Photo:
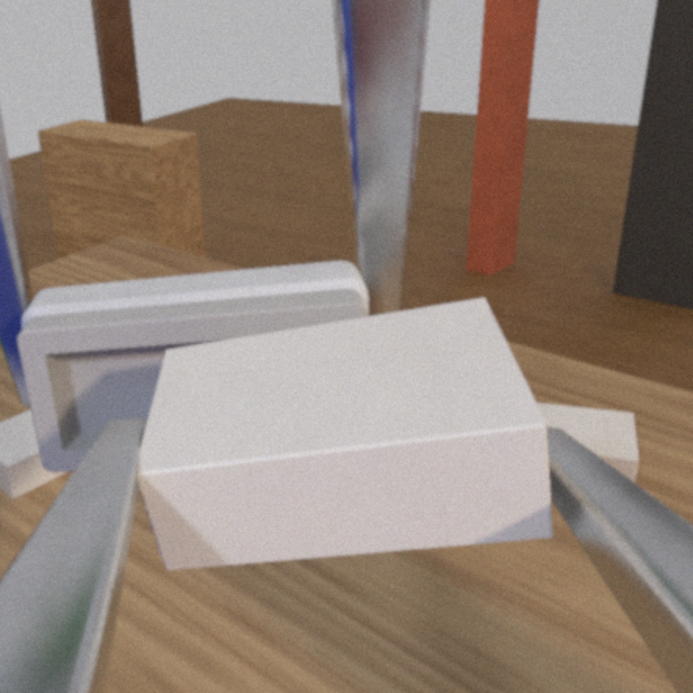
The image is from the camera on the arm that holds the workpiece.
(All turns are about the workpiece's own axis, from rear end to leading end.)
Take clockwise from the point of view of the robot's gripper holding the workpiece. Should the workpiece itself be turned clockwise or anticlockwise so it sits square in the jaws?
Clockwise
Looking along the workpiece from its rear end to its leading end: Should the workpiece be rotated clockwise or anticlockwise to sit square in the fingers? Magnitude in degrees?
Clockwise, 13 degrees
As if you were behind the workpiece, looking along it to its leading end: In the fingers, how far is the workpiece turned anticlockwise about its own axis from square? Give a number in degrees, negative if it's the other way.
13
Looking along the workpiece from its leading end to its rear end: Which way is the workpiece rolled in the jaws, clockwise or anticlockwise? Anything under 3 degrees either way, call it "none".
Clockwise
